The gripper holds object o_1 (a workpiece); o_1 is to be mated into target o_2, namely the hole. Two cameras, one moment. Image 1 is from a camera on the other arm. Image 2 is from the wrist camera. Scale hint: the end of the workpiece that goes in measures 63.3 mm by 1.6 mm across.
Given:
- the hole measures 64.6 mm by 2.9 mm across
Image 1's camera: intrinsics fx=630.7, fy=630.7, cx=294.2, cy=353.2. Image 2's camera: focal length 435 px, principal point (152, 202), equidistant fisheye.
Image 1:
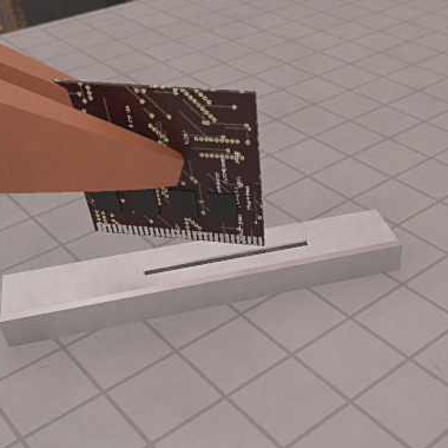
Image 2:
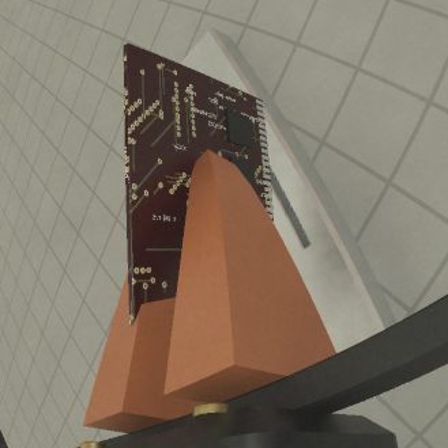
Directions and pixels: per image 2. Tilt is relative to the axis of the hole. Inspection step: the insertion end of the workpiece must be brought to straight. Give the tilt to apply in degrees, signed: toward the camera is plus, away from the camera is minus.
2°
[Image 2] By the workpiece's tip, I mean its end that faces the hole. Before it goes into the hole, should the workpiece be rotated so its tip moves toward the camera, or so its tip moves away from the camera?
It should be rotated so its tip moves toward the camera.
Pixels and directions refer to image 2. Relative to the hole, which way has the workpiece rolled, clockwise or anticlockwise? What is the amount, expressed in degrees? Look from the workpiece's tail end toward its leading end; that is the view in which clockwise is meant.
clockwise, 26 degrees
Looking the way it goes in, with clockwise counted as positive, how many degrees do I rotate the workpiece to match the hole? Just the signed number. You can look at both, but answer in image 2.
-26
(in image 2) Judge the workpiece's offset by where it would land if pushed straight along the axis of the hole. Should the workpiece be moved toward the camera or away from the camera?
away from the camera
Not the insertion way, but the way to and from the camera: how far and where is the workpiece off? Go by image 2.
15.1 mm too close to the camera
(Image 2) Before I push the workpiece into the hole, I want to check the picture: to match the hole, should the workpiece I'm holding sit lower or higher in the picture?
higher
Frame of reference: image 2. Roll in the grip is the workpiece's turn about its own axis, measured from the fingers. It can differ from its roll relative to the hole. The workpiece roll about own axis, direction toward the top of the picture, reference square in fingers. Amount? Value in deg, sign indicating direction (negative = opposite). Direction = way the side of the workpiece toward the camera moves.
-26
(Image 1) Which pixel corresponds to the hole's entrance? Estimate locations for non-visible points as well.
(227, 256)
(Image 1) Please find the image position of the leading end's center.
(179, 237)
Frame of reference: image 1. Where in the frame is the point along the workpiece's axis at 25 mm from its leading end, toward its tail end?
(167, 176)
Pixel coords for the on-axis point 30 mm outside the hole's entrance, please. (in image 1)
(220, 188)
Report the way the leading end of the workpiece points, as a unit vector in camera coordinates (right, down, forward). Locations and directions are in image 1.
[0.01, 0.68, 0.73]
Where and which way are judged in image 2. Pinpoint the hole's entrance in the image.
(265, 167)
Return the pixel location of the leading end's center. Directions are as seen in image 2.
(270, 198)
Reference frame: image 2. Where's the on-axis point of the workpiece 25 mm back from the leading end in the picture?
(218, 189)
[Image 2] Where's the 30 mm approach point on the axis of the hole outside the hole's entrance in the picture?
(207, 154)
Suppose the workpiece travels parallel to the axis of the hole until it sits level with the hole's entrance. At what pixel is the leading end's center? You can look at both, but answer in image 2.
(295, 202)
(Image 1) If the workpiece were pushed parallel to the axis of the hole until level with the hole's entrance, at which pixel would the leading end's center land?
(184, 271)
